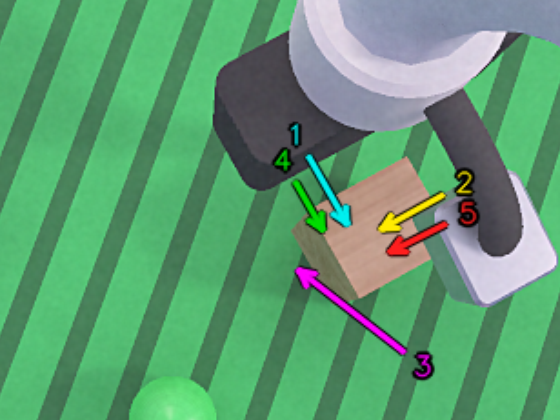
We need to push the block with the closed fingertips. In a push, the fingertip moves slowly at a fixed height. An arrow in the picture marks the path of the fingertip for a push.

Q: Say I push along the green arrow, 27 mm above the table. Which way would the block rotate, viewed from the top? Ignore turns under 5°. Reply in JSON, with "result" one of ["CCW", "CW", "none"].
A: {"result": "CCW"}

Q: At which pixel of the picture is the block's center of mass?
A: [366, 236]
